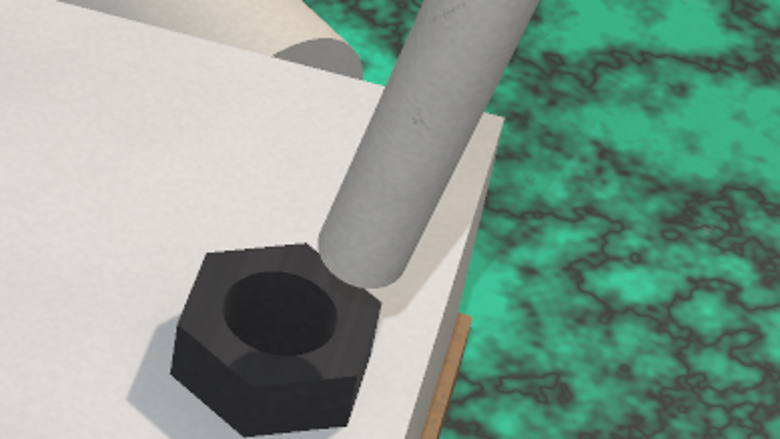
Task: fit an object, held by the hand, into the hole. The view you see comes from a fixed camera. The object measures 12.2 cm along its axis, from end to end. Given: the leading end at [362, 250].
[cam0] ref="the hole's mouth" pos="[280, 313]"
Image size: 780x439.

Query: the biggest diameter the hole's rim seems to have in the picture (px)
116 px
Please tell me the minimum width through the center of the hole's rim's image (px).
82 px
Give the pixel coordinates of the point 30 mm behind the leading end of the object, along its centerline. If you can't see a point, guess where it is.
[452, 61]
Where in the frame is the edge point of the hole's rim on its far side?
[288, 273]
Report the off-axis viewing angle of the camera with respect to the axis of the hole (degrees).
43.8°
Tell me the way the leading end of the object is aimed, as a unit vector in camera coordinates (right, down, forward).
[-0.13, 0.62, 0.78]
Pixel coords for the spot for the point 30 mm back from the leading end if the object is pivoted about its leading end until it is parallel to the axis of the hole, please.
[408, 20]
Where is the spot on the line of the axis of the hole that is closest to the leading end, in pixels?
[295, 226]
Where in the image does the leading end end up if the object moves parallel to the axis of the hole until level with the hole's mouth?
[345, 336]
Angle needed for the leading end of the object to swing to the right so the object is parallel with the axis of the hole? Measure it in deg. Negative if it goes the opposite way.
+8.4
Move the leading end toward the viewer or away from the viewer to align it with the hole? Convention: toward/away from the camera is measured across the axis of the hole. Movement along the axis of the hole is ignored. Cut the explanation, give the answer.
away
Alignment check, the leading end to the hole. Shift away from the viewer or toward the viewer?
away
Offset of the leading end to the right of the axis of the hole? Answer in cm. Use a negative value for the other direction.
+0.68
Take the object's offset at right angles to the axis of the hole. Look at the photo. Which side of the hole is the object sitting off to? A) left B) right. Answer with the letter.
B
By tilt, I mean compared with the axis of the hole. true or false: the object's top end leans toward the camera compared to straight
true
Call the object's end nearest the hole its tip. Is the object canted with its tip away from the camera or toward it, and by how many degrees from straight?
Tip away from the camera, 7.6°
